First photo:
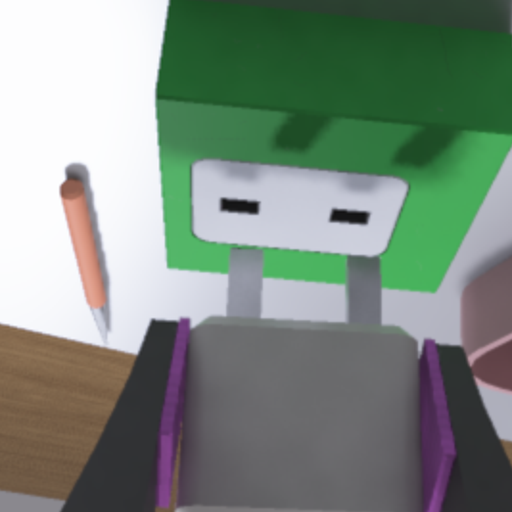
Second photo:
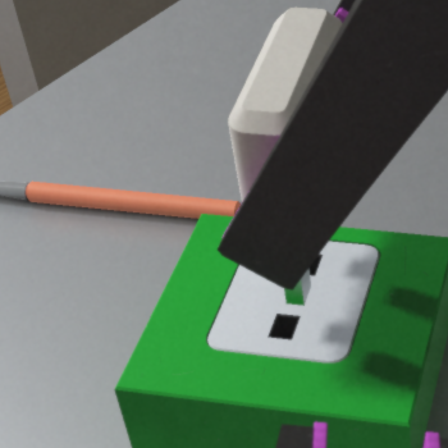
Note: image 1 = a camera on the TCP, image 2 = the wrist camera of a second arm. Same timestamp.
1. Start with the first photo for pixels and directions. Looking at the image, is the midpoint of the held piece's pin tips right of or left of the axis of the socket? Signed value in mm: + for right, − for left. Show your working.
Tip at (304,255), socket at (294,211)
Gap along the axis ≈ 12.2 mm
Pushed straight in, it lands at (308,199)
Its miss has a component of 12.5 px right
Scale that way ≈ 5.08 px/mm
Offset = 12.5 / 5.08 = 2.5 mm
Answer: 2.5

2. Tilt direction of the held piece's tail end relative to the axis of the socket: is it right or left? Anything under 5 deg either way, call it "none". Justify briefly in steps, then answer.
Tip at (304,255)
30 mm back along its center line: (301,407)
If it were straight, that would be at (295,407)
The difference has a component of 6.2 px right
At about 5.71 px/mm, that's 6.2 / 5.71 = 1.1 mm
Its tail end leans asin(1.1 / 30) = 2° that way, so its tip points left
Answer: none

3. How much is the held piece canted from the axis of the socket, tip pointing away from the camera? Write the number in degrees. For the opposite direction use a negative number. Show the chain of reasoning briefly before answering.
Tip at (304,255)
30 mm back along its center line: (301,407)
If it were straight, that would be at (295,407)
The difference has a component of 0.0 px away from the camera
At about 1.82 px/mm, that's 0.0 / 1.82 = 0.0 mm
Its tail end leans asin(0.0 / 30) = 0° that way
Answer: 0

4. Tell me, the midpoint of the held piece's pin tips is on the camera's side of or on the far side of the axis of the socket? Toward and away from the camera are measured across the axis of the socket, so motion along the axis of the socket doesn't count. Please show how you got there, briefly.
The first photo: tip at (304,255), socket at (294,211)
The second photo: tip at (311,262), socket at (296,294)
Let g be the gap along the axis, d the offset away from the first photo's camera, and s the offset to the right in the first photo
s ≈ 2.5 mm
In the first photo it looks 8.1 mm out along the axis: 0.87 g + 0.5 d = 8.1
In the second photo it looks 4.1 mm across the axis (right is positive): -0.96 d - 0.27 s = 4.1
Solving: g = 12.2 mm, d = -5.0 mm
Answer: camera's side
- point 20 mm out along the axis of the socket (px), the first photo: (288,302)
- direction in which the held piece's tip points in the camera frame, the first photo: [0.02, -0.90, 0.44]
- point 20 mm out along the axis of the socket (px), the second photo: (288,226)
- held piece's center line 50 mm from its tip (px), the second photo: (287,67)
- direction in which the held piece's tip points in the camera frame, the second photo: [0.05, 0.67, 0.74]
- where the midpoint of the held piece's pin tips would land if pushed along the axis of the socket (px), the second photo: (315,302)
